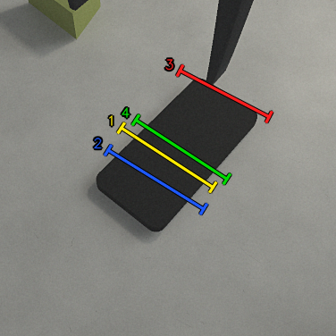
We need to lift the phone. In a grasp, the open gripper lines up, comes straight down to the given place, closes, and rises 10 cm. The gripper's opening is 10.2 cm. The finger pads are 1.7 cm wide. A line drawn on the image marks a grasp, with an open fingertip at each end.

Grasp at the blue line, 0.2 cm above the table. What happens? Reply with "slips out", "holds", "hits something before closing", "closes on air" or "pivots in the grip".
holds
